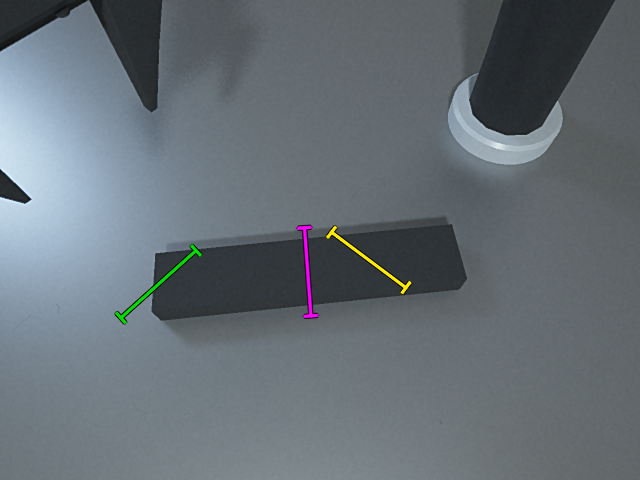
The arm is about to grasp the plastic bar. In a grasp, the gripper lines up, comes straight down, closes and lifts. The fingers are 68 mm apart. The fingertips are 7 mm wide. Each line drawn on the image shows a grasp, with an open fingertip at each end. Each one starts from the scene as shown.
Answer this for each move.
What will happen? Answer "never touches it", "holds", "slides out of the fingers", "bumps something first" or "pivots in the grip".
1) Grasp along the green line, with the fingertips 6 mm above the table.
slides out of the fingers
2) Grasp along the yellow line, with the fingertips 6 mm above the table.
bumps something first
